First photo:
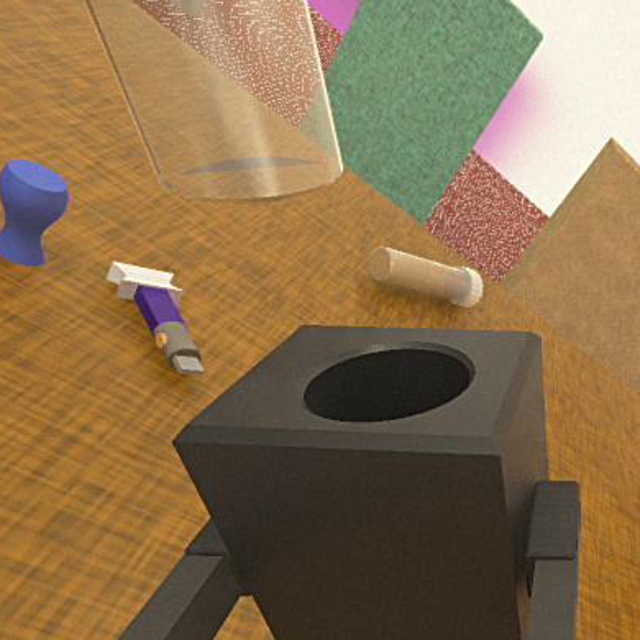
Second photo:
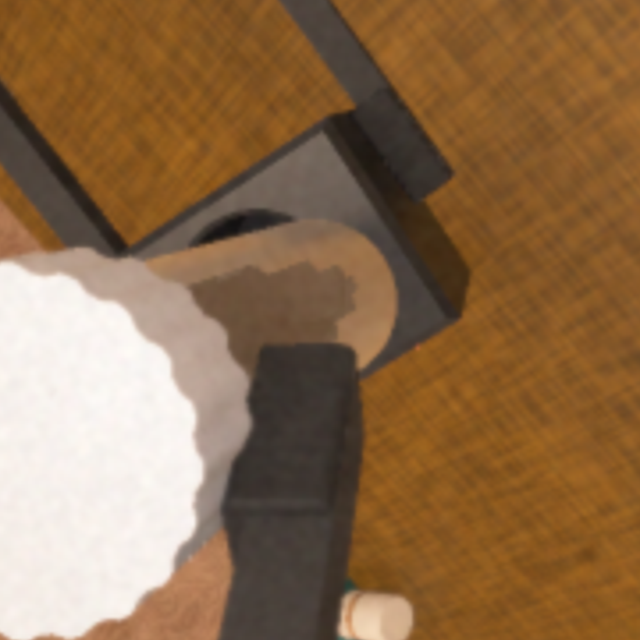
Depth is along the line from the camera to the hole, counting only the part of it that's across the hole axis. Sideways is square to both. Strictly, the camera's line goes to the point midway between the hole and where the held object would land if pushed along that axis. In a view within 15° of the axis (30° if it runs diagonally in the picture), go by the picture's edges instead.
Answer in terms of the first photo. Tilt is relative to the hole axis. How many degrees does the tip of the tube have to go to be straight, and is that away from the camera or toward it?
6°, toward the camera
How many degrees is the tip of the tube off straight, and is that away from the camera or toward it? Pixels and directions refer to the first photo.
6°, away from the camera
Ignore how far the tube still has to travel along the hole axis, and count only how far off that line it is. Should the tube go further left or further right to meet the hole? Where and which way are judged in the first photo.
right
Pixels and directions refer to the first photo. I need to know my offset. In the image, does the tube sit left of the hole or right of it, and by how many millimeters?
Left of it, 11.3 mm
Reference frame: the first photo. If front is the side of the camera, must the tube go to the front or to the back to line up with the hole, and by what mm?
To the front, 11.1 mm.
